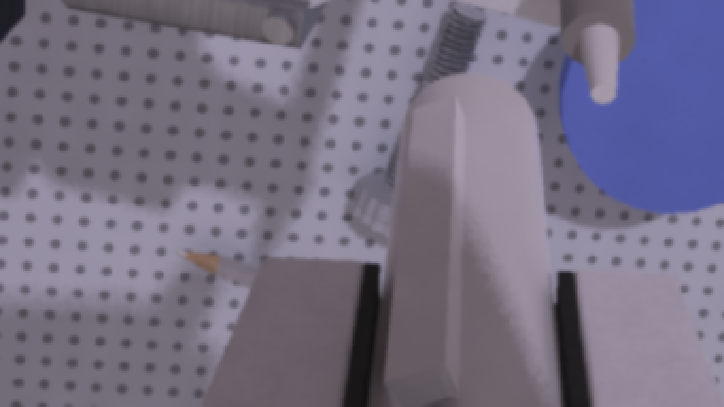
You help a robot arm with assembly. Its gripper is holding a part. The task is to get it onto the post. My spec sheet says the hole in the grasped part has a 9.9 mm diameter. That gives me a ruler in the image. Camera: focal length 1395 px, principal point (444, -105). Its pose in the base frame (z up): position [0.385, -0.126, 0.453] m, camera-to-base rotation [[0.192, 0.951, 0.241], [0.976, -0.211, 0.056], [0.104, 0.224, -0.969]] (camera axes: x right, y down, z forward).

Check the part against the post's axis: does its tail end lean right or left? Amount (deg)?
2 degrees right
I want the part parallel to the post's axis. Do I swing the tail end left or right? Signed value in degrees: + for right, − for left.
-2
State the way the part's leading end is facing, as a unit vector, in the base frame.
[-0.01, 0.13, -0.99]
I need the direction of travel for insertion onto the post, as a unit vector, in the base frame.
[-0.33, 0.20, -0.92]
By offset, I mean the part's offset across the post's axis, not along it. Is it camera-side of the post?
Yes.
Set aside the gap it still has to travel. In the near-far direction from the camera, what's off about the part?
It's too near the camera.
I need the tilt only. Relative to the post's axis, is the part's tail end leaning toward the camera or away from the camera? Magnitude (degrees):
19 degrees toward
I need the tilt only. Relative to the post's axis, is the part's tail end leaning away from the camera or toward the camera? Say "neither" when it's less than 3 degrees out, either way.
Toward
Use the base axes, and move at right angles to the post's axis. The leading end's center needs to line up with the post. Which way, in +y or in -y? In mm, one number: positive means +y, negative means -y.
13.2
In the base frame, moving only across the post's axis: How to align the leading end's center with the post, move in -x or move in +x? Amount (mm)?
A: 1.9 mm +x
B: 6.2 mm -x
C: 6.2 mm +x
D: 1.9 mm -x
C
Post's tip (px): (603, 94)
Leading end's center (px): (469, 135)
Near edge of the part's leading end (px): (466, 71)
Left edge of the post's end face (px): (590, 94)
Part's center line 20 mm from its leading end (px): (468, 233)
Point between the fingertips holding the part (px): (466, 325)
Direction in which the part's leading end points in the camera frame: [0.02, -0.26, 0.97]
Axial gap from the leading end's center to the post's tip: 10.5 mm
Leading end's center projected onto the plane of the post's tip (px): (471, 65)
